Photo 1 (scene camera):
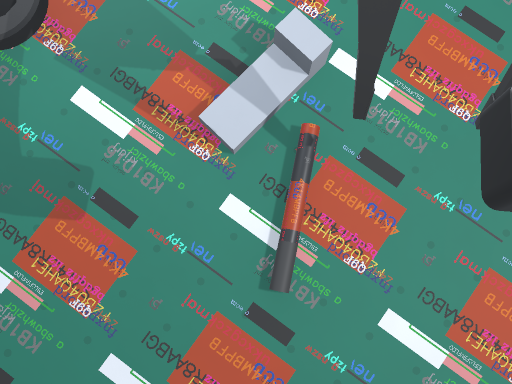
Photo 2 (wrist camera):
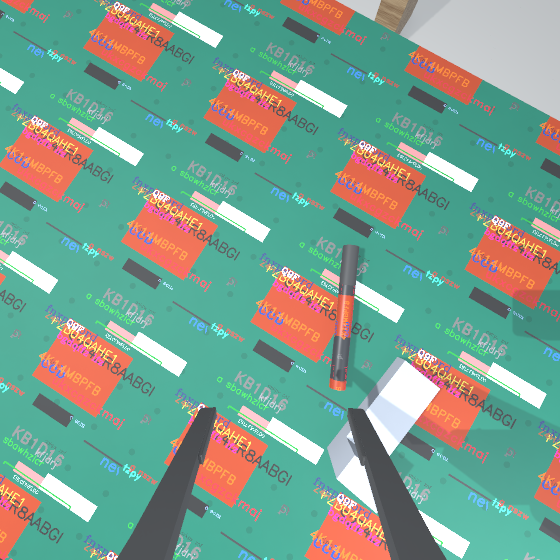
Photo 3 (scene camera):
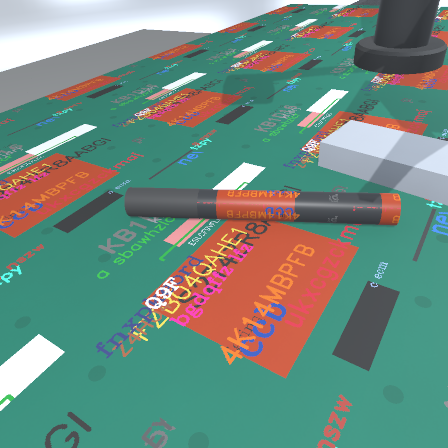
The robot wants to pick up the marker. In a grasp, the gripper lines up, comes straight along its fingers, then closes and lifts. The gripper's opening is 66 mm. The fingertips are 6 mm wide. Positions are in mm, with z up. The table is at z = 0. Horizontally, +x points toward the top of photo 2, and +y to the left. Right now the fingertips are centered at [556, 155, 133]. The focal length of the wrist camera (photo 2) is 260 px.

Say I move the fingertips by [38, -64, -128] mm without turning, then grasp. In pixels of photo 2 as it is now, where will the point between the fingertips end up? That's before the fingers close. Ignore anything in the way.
[345, 318]

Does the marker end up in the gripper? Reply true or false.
true
